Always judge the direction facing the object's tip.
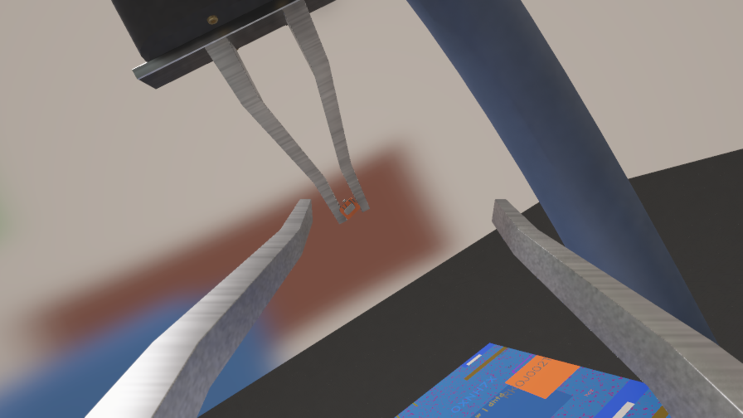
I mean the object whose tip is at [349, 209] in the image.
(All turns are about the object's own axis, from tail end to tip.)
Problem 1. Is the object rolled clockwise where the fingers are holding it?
No

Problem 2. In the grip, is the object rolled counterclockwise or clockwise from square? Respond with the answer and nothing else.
Counterclockwise
